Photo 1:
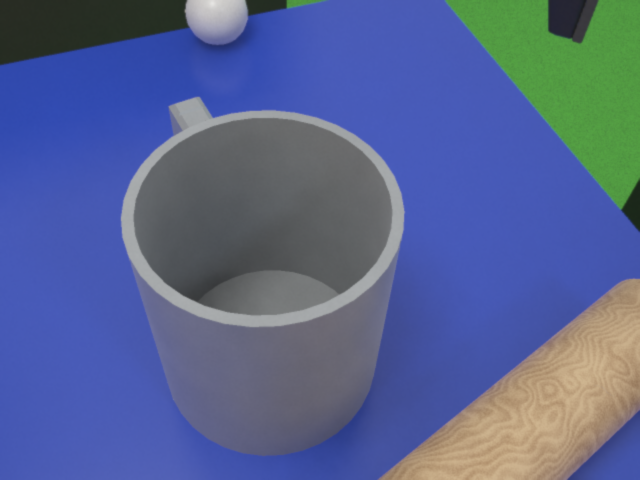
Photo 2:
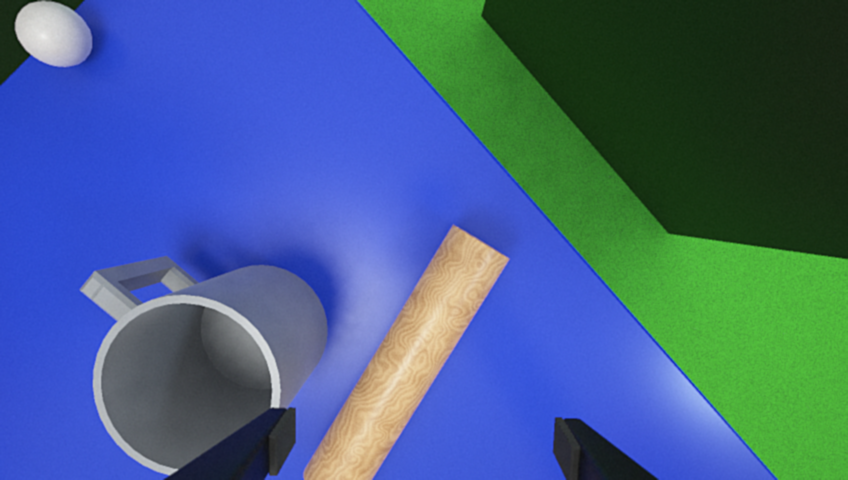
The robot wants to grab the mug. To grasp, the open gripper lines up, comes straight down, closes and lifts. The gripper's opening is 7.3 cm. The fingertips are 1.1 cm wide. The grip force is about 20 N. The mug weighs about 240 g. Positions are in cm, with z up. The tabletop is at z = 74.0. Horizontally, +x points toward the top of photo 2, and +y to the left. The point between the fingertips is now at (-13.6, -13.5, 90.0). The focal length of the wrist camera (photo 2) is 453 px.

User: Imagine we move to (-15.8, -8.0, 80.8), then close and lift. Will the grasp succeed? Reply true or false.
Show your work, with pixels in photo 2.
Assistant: Open fingertips: (242, 375) and (390, 380)
Their height above the table: 6.8 cm
Way in: clear.
The fingers overlap it by 2.4 cm from their tips.
Width at the pads: 0.3 cm
Once gripped, the pads press on it head-on.
Weight: about 240 g
Center of mass: (229, 342), 4.5 cm horizontally from the middle of where it's gripped
The pads can hold that.
Answer: true

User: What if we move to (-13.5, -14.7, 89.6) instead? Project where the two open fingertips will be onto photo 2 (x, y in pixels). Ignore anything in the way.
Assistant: (340, 415) and (591, 424)

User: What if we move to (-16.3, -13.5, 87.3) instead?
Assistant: (320, 459) and (530, 467)
